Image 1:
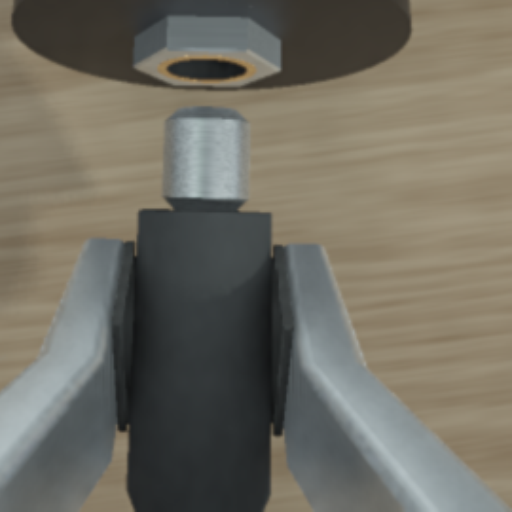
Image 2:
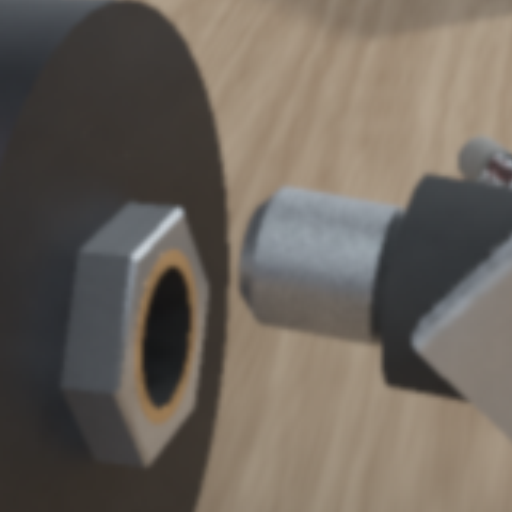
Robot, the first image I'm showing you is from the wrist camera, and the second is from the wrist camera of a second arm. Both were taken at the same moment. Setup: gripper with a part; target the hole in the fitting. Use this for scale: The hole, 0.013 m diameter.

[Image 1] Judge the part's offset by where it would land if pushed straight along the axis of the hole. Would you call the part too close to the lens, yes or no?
Yes

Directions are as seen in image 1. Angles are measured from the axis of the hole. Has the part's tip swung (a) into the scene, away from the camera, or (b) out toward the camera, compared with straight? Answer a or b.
b
